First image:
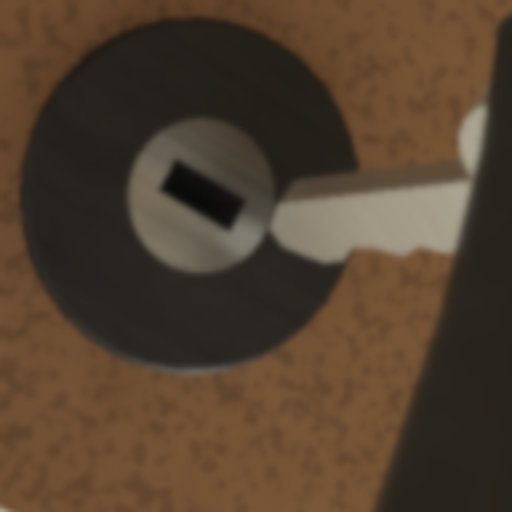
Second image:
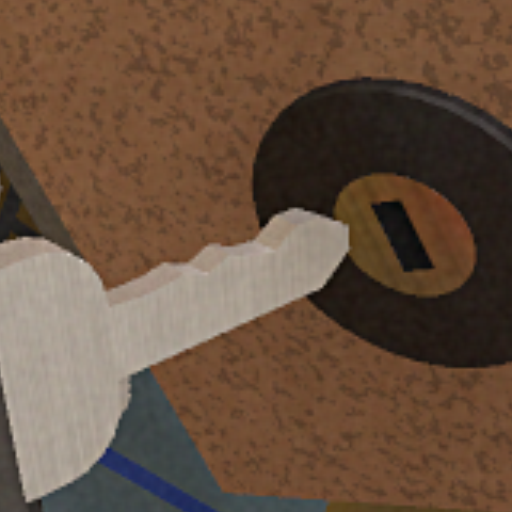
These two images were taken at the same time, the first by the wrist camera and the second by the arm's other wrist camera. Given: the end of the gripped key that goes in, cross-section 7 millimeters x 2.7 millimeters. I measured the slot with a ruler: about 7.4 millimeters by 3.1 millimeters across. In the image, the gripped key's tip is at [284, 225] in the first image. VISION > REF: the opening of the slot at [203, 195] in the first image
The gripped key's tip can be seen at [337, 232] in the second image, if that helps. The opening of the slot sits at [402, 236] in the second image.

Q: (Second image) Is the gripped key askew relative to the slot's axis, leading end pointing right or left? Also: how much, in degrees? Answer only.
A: 21° right

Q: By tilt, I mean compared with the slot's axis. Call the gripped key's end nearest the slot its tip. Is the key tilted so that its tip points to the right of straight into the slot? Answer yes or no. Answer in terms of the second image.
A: yes

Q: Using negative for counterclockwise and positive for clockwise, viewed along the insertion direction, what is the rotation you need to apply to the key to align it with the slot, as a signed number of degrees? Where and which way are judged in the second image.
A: -17°

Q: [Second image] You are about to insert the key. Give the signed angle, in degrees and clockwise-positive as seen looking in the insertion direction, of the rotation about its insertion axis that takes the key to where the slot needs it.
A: -17°

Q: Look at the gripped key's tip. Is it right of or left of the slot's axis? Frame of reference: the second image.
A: left

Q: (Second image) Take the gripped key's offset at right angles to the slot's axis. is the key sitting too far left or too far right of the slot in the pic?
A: too far left

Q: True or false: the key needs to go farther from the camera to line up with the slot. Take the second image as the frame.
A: True

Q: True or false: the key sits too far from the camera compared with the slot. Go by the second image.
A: False
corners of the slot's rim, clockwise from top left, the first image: [175, 157], [247, 200], [230, 232], [157, 190]
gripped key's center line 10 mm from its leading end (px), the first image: [372, 216]
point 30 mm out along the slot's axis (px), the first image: [360, 200]
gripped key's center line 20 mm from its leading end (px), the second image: [139, 321]
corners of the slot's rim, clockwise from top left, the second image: [370, 203], [400, 199], [435, 268], [404, 271]
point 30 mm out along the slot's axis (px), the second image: [213, 458]
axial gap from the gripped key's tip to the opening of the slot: 6.7 mm
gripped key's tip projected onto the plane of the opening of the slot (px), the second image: [377, 187]
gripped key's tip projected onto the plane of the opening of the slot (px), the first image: [252, 223]

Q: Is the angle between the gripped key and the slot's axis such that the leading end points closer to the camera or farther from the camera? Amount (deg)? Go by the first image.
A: 20° closer

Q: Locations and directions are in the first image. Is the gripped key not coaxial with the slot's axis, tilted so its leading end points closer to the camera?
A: yes
